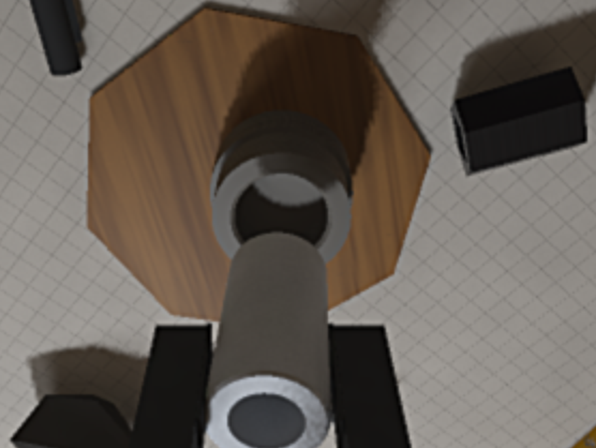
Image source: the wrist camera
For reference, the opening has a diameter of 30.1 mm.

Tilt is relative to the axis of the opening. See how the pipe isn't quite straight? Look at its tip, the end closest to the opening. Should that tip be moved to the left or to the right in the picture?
Left

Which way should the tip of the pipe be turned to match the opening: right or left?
Left

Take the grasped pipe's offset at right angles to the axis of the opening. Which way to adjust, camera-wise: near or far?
Near.
